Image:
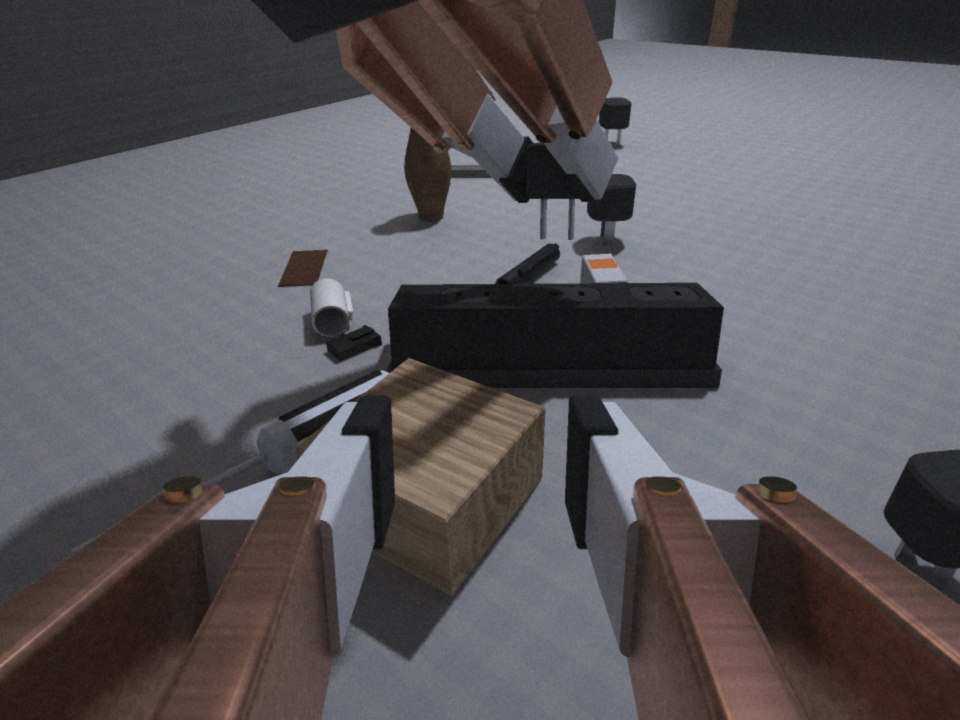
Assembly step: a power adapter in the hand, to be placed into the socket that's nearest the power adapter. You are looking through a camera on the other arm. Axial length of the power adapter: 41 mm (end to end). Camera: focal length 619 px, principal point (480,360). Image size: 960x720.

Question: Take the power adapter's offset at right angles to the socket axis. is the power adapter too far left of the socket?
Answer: yes
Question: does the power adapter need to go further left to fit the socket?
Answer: no
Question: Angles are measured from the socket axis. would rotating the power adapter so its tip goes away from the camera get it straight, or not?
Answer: yes
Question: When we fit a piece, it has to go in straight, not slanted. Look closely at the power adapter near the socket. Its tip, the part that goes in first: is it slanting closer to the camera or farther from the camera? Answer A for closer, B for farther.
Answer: A
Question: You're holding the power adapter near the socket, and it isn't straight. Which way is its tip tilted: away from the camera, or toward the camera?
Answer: toward
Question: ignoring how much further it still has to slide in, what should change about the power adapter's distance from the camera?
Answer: make it closer
